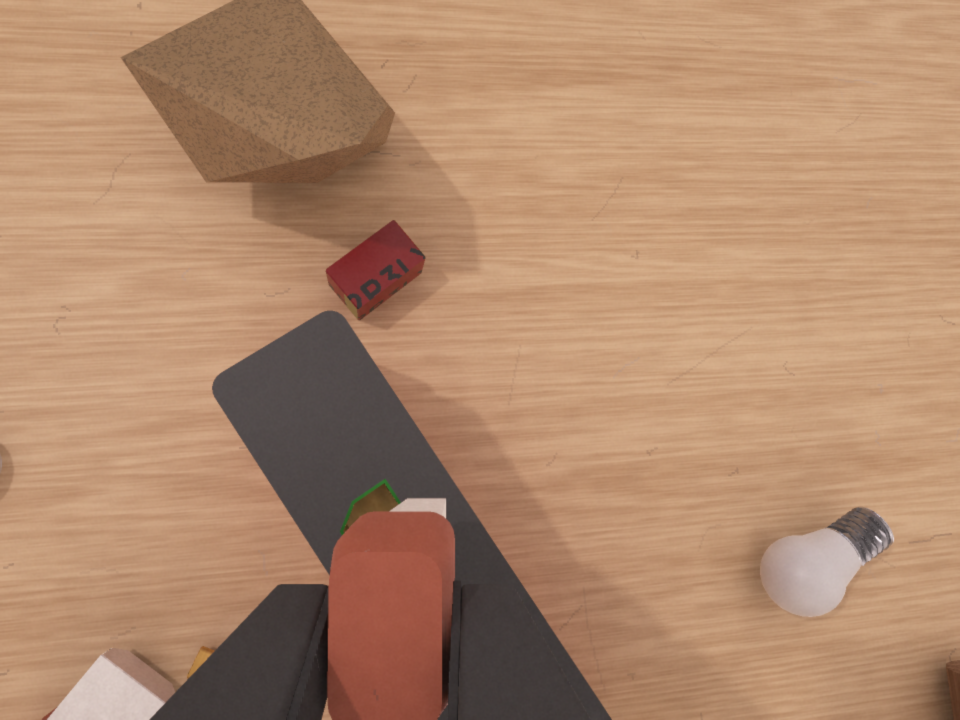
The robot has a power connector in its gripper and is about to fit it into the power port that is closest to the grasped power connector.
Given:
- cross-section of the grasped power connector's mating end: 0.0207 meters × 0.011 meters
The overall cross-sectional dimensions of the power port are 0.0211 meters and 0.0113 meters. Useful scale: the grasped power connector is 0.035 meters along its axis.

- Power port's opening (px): (389, 545)
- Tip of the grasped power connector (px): (413, 560)
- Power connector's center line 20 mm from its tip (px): (400, 598)
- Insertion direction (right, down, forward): [-0.16, 0.17, 0.97]
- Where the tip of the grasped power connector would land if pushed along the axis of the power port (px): (408, 548)
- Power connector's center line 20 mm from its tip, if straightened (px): (423, 579)
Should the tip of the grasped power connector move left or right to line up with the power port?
Left
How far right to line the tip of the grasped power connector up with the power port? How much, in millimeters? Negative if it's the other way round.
-4
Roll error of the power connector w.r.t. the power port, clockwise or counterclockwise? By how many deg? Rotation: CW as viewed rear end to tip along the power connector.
34° clockwise
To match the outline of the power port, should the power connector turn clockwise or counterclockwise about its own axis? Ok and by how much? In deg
34° counterclockwise
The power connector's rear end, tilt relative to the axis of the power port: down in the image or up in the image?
Down
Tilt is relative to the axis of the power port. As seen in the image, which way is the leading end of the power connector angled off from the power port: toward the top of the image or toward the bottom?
top
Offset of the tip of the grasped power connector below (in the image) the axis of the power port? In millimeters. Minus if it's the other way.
1
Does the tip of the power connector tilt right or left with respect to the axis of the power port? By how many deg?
9° right
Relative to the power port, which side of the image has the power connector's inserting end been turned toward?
Right
